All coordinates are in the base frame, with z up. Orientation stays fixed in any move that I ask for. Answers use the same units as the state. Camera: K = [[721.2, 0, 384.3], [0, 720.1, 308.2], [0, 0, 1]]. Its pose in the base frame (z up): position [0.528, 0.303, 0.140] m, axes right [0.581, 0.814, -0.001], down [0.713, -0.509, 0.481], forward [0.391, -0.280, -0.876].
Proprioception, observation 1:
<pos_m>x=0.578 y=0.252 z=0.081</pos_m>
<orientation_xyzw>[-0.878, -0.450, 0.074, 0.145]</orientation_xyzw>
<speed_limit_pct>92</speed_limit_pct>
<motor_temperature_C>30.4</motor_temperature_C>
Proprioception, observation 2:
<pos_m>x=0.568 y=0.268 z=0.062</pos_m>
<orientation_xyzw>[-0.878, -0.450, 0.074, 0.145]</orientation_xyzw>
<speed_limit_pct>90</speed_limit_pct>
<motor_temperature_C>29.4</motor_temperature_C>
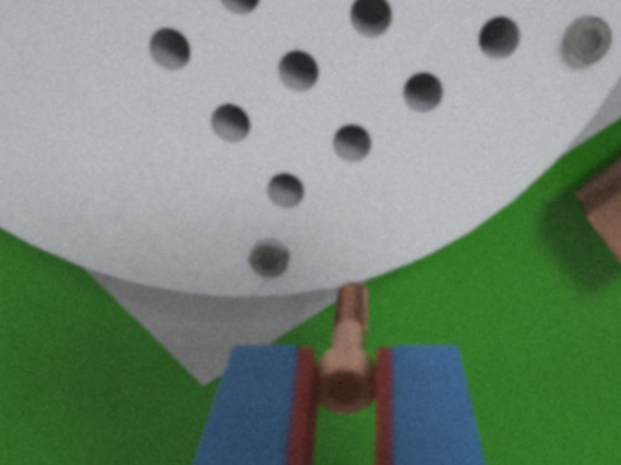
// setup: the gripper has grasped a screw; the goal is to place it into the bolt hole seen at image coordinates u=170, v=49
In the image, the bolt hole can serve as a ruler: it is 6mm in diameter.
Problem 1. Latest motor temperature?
29.4 C

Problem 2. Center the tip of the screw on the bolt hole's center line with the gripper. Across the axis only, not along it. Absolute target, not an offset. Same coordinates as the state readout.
x=0.524 y=0.267 z=0.062
